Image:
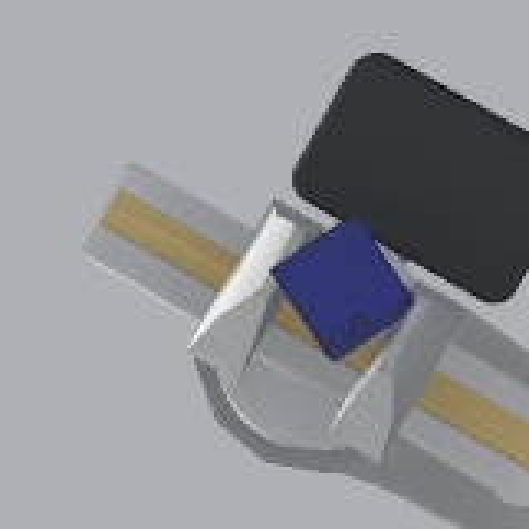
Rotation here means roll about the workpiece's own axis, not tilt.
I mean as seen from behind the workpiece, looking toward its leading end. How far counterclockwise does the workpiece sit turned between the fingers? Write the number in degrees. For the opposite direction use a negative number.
+27
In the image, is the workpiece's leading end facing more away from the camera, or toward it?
toward
